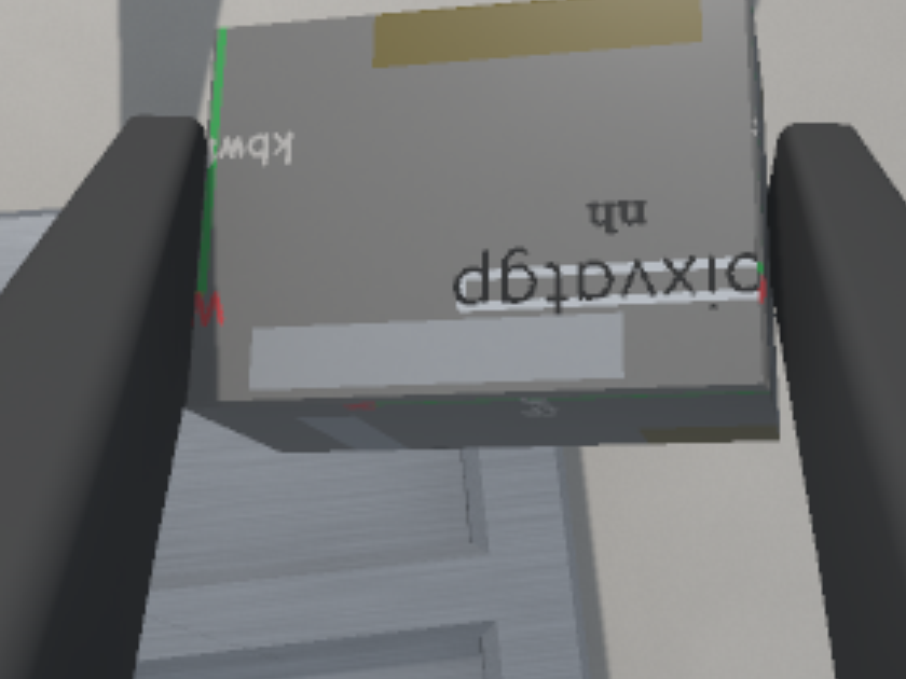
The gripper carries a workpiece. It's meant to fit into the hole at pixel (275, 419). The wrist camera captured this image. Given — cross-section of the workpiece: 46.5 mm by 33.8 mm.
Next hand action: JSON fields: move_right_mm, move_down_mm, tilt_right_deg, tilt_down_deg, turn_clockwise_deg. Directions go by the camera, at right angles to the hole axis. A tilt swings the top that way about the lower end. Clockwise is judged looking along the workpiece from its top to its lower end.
{"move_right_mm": -25.5, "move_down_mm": 5.1, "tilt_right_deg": 19, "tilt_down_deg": 2, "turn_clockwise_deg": -7}
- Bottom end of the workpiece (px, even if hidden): [524, 271]
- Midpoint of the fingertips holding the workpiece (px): [491, 176]
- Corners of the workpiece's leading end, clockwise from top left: [306, 127], [758, 94], [775, 437], [288, 448]
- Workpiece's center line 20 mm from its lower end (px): [476, 205]
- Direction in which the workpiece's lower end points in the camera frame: [0.21, 0.32, 0.92]
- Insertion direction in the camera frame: [-0.11, 0.28, 0.95]
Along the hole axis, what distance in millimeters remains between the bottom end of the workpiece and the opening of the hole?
Hard to tell from nearly end-on: about 63 to 84 mm. A look from the side would help.
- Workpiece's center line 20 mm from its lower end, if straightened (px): [555, 213]
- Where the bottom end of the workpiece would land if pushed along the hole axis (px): [461, 385]
